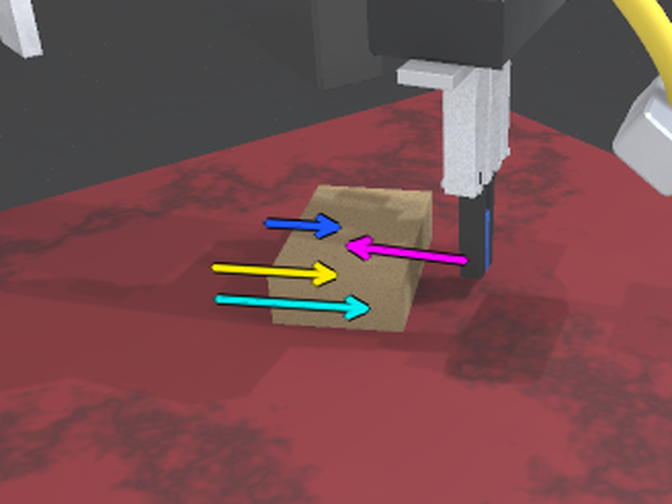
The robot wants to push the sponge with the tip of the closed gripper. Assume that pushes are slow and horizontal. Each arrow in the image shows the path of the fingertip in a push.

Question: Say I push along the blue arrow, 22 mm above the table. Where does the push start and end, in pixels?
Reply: From (268, 223) to (335, 227)

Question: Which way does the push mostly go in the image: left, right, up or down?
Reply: right

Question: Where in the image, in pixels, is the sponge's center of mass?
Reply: (357, 253)

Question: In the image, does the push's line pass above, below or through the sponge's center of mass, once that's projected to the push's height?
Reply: Above it

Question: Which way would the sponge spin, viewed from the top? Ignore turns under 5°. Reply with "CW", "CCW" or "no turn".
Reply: CW
